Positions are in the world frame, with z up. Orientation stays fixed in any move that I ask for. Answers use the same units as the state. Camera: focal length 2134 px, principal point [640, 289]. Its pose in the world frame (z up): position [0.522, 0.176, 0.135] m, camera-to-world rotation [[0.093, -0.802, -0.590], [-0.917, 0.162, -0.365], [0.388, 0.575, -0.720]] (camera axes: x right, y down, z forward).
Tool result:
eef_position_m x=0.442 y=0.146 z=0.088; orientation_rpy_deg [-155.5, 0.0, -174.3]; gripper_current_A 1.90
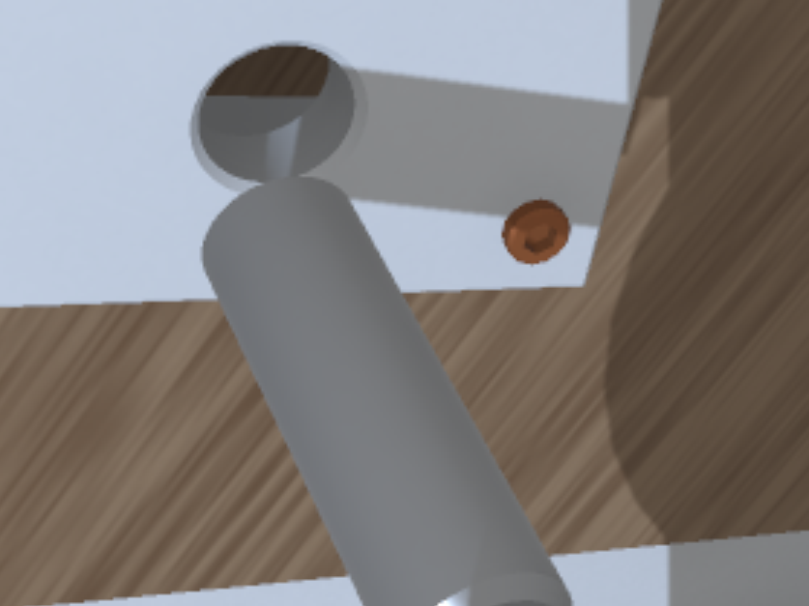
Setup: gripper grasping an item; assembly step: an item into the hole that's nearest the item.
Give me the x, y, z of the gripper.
x=0.442 y=0.146 z=0.088
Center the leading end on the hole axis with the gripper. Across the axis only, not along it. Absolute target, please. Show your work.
Now at x=0.442 y=0.146 z=0.088
Move by x=0.000 y=-0.003 z=0.000
x: 0.442 + 0.000 = 0.442
y: 0.146 - 0.003 = 0.143
z: 0.088 + 0.000 = 0.088
Answer: x=0.442 y=0.143 z=0.088
